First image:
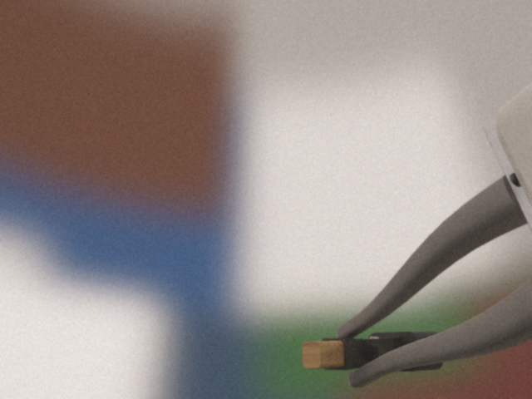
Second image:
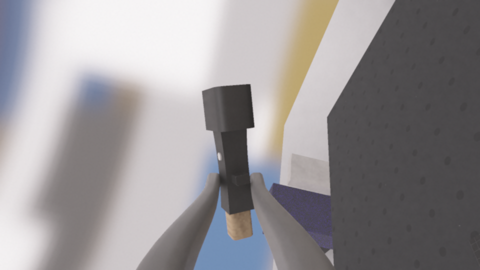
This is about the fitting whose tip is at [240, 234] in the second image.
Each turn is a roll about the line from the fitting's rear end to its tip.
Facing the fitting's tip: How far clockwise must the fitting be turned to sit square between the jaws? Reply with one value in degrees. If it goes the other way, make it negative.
-20
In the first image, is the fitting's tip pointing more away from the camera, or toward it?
toward
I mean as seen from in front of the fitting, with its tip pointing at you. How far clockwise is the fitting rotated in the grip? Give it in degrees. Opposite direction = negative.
20
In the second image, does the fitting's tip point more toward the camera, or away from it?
away
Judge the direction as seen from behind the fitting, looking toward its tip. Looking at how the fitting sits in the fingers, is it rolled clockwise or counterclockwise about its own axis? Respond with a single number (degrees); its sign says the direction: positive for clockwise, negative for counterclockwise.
-20
